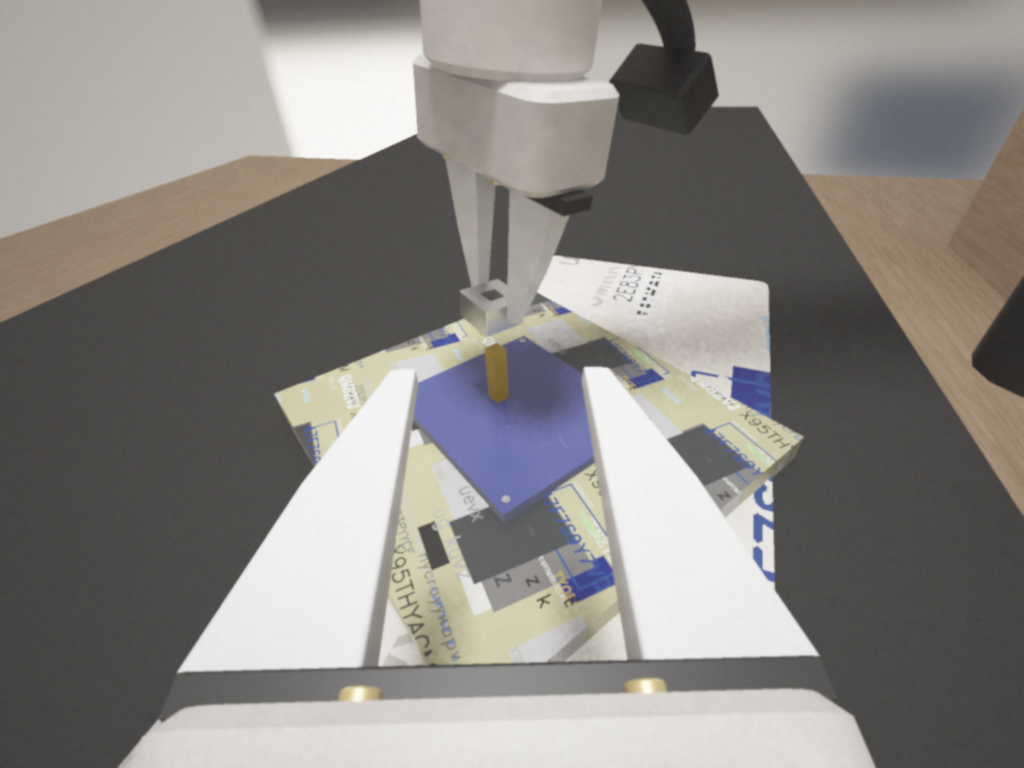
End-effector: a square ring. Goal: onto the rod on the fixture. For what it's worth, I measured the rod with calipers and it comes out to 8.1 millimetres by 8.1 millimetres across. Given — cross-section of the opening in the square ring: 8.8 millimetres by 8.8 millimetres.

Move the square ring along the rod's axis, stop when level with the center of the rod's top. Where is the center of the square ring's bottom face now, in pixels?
(493, 345)

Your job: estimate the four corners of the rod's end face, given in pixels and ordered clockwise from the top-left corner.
(487, 346), (496, 342), (503, 347), (493, 351)

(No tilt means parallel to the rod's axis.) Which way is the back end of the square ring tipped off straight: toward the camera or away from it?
The back end is tipped toward the camera.

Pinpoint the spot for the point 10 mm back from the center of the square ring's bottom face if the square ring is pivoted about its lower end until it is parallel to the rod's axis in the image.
(490, 301)

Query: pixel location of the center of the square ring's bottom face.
(491, 319)

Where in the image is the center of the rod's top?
(495, 346)

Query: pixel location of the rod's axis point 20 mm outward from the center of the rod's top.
(492, 313)

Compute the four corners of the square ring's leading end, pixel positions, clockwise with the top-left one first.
(459, 315), (496, 302), (523, 323), (485, 337)

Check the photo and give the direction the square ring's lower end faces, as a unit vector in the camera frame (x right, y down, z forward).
[-0.06, 0.75, 0.65]

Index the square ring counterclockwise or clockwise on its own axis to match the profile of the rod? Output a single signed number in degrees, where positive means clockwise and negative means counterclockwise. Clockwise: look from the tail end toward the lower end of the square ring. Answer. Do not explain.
0.0

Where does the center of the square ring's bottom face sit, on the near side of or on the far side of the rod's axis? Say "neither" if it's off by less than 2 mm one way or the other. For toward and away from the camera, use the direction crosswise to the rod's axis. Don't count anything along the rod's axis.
neither

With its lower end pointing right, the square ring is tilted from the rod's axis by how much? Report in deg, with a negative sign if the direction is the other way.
-5.5

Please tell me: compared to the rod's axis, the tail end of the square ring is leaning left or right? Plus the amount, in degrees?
5.5° right

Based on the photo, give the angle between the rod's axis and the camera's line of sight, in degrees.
56.6

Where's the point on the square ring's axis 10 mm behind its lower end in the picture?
(492, 302)
